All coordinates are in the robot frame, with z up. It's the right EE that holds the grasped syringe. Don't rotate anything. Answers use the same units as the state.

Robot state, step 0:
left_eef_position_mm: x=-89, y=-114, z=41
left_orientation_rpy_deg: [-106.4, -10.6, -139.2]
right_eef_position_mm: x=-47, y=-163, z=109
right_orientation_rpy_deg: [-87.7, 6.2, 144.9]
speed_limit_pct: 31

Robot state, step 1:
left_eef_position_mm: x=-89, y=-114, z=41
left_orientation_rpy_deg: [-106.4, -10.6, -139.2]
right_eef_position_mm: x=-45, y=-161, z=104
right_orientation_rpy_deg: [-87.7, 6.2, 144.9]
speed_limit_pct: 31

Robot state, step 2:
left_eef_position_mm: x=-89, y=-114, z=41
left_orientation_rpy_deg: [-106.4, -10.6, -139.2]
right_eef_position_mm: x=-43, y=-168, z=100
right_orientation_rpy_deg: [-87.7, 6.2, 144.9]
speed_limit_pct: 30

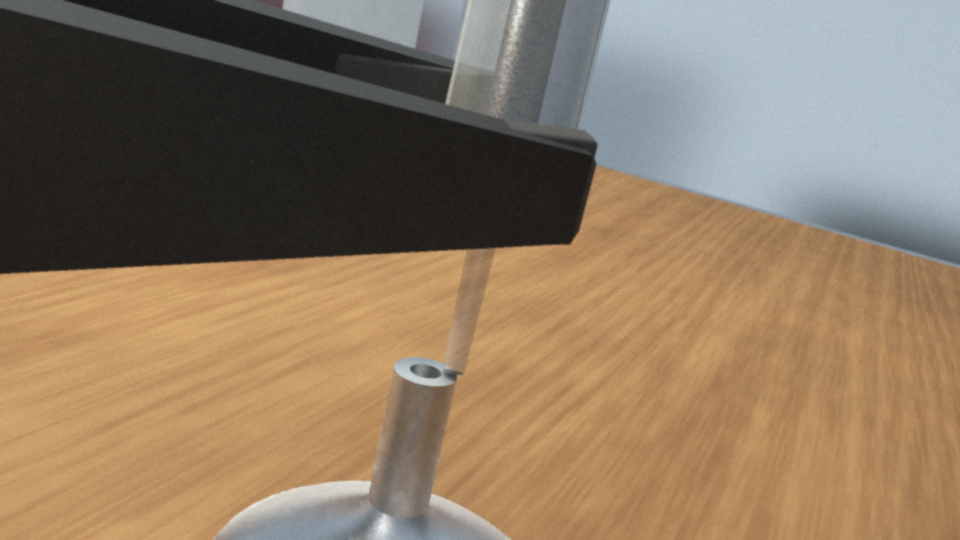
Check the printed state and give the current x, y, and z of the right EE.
x=-43, y=-168, z=100
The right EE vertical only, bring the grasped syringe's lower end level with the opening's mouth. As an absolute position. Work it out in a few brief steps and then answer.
Now at x=-43, y=-168, z=100
Move by x=0, y=0, z=-1
x: -43 + 0 = -43
y: -168 + 0 = -168
z: 100 - 1 = 99
So: x=-43, y=-168, z=99
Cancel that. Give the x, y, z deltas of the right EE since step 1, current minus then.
x=2, y=-7, z=-4
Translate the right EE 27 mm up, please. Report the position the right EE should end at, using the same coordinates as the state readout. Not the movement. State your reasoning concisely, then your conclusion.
Now at x=-43, y=-168, z=100
Move by x=0, y=0, z=27
x: -43 + 0 = -43
y: -168 + 0 = -168
z: 100 + 27 = 127
So: x=-43, y=-168, z=127
